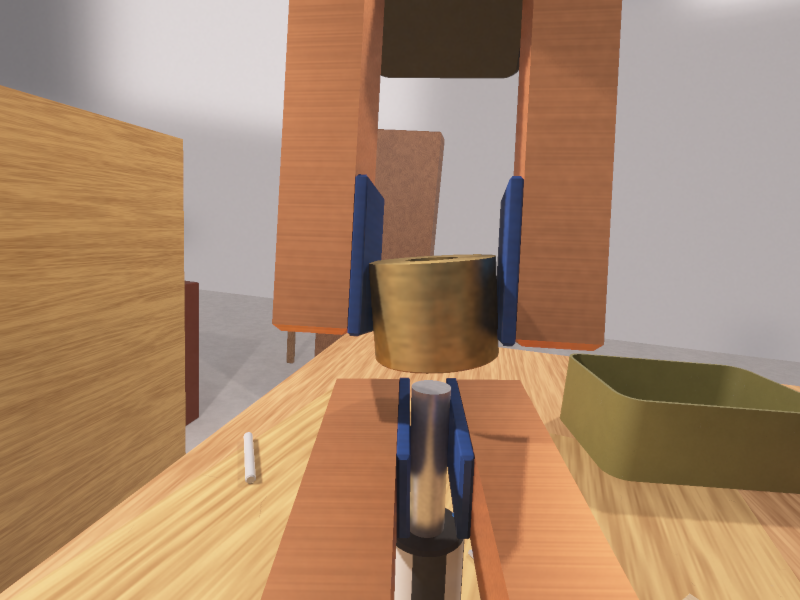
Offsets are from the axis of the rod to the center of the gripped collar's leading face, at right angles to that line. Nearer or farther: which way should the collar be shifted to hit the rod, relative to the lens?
Farther
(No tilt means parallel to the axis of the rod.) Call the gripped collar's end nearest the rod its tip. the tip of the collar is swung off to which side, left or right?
right
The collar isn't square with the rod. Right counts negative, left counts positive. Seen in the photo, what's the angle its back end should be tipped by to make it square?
-5°
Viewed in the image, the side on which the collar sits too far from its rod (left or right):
Right
